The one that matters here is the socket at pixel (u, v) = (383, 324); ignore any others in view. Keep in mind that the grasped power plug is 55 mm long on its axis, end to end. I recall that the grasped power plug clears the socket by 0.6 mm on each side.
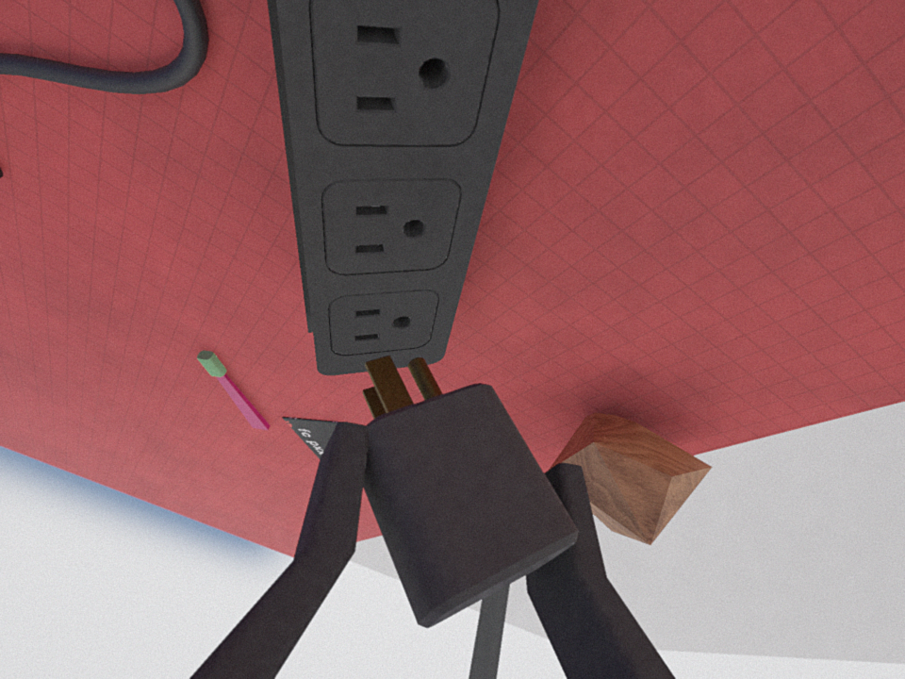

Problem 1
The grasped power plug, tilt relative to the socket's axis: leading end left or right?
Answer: Left
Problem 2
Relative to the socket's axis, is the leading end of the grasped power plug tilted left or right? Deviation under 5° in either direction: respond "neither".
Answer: Left
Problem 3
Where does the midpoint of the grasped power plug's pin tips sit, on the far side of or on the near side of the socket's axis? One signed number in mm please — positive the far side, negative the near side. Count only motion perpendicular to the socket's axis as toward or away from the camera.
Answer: -20.5
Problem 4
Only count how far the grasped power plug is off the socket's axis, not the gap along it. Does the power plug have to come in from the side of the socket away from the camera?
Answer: No
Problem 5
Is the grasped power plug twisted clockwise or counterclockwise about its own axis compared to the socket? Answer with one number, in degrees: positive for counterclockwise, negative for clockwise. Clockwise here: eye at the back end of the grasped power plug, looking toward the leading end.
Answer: -2.2
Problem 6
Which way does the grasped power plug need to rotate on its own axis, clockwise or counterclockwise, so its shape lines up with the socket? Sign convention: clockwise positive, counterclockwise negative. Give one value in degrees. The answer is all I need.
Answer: -2.2
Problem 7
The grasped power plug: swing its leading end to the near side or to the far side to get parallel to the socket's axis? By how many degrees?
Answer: 2.0° to the far side
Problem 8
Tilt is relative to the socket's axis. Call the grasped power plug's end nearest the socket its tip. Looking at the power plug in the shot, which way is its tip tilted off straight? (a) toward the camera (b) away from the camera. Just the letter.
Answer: a
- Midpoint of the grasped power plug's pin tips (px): [394, 368]
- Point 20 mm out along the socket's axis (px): [394, 377]
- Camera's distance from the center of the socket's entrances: 15.9 cm
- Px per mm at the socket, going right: 3.2
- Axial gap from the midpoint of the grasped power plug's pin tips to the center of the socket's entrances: 29.1 mm
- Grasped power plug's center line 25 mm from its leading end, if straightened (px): [413, 460]
